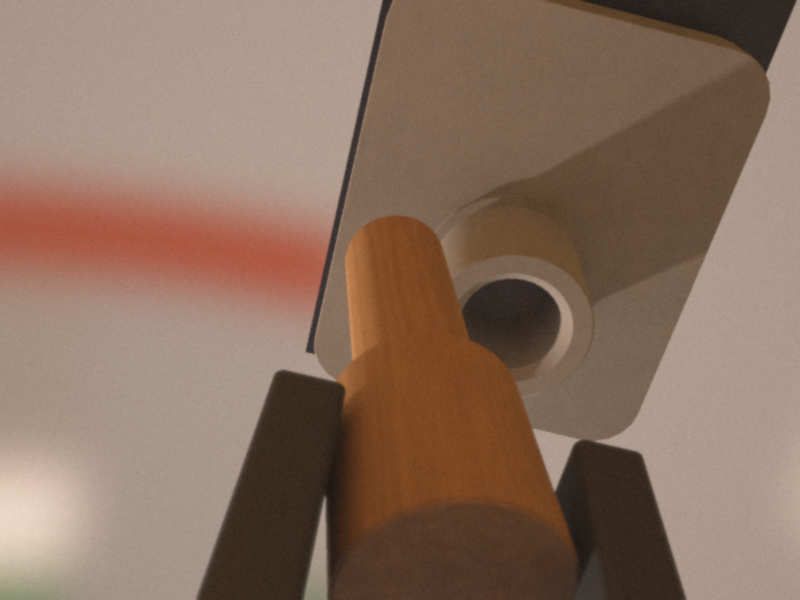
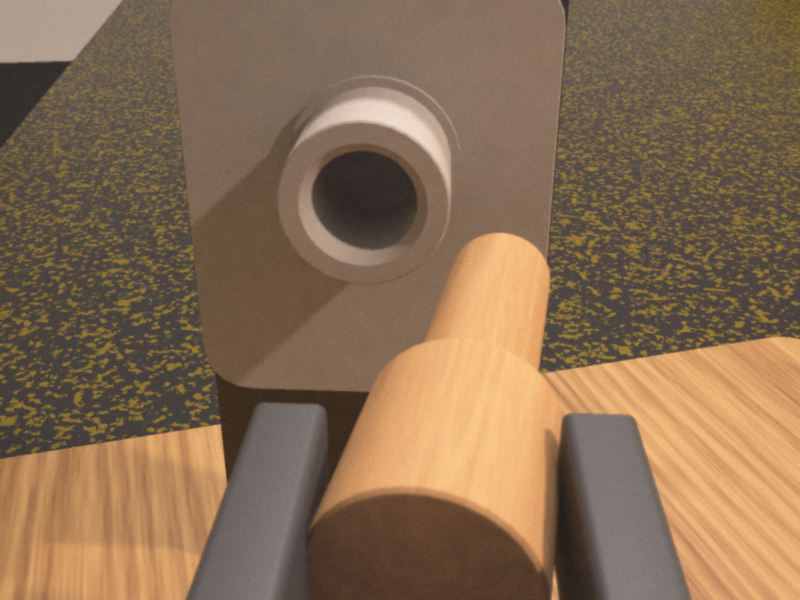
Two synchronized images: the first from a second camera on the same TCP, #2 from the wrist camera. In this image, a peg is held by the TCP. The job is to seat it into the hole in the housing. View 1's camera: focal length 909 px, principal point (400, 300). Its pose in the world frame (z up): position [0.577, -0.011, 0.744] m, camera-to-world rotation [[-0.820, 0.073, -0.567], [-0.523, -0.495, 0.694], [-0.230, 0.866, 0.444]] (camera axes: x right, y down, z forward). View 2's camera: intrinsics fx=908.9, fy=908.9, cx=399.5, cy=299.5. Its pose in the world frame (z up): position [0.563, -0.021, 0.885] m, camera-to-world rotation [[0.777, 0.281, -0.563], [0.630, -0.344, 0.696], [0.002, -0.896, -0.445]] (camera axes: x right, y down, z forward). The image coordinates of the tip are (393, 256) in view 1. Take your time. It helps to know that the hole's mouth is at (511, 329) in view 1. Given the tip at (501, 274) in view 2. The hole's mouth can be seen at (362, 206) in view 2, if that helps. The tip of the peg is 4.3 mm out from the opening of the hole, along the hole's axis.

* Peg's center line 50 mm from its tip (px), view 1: (422, 412)
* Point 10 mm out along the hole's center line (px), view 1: (513, 354)
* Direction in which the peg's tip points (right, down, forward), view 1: [-0.08, -0.48, 0.87]
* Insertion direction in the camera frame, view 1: [0.06, -0.44, 0.89]
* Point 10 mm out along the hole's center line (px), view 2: (357, 226)
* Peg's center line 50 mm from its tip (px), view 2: (464, 420)
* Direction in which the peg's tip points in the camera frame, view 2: [0.20, -0.43, 0.88]
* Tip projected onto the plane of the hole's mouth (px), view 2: (500, 265)
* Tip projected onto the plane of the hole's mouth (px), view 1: (395, 247)
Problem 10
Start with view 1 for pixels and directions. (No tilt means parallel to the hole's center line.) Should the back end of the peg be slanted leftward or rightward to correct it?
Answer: It should be slanted leftward.
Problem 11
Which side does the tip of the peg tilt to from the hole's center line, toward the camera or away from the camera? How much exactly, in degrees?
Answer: Toward, 2°
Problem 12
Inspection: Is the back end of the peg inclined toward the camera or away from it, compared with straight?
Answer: The back end is inclined 2° away from the camera.
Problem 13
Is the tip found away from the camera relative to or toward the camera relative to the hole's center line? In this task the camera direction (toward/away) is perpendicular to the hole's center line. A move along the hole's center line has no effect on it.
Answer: Toward
